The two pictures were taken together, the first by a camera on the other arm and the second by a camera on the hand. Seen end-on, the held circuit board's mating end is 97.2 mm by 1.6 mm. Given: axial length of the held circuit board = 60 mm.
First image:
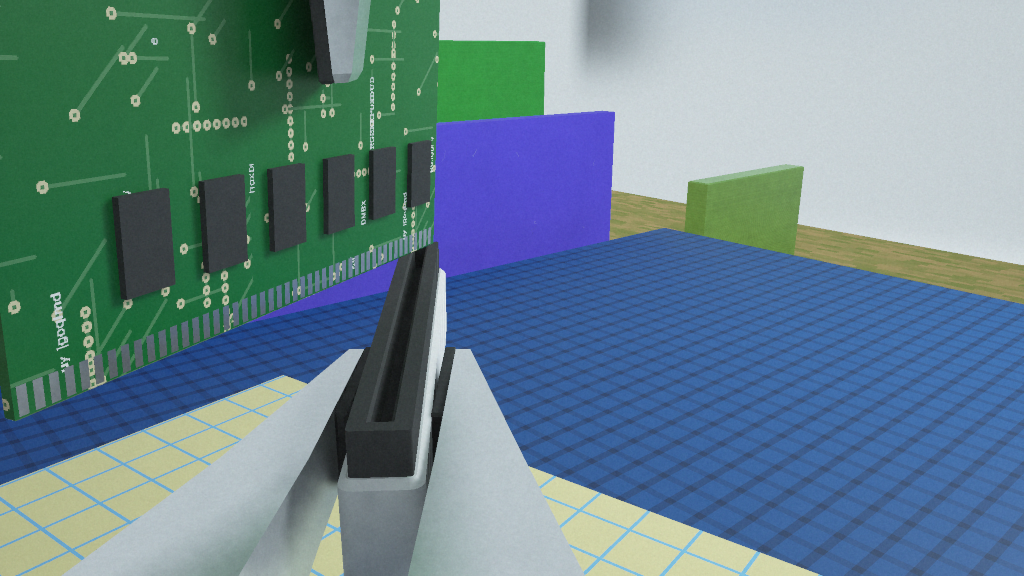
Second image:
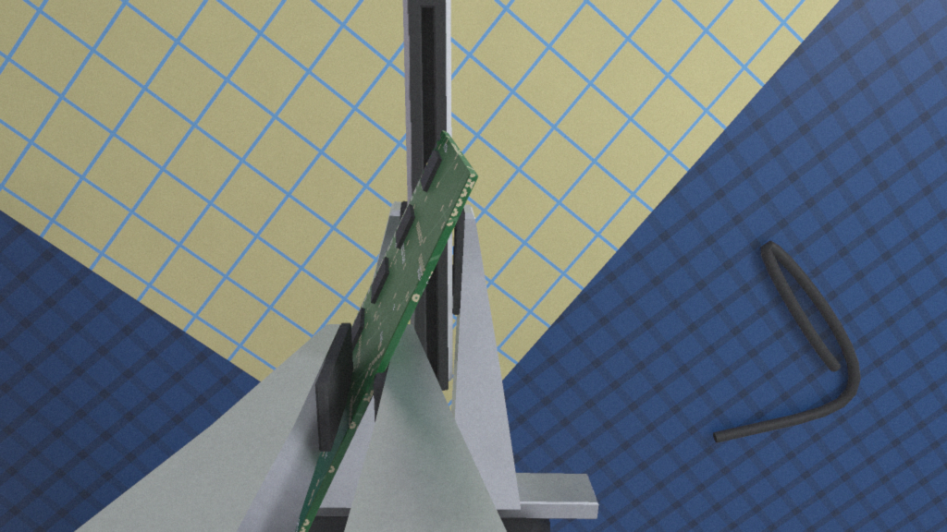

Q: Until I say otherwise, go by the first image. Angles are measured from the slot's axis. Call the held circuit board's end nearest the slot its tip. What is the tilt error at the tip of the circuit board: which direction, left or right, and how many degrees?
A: Left, 3°
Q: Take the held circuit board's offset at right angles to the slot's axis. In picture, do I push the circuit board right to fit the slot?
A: Yes
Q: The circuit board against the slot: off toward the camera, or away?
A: toward the camera
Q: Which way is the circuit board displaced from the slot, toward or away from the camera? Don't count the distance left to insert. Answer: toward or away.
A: toward
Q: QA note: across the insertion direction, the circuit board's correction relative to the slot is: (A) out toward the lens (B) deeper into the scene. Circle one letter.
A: B
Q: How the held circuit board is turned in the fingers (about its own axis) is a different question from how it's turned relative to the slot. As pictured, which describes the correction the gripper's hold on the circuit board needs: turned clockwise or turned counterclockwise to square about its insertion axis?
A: It needs to be turned counterclockwise.
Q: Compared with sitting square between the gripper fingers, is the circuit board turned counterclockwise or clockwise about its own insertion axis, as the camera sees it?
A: Clockwise
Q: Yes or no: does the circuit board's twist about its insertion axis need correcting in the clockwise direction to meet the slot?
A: No
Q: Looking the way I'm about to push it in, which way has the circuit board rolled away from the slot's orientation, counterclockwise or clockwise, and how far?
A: Clockwise, 26°.
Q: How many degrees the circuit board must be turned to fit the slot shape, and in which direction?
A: 26° counterclockwise
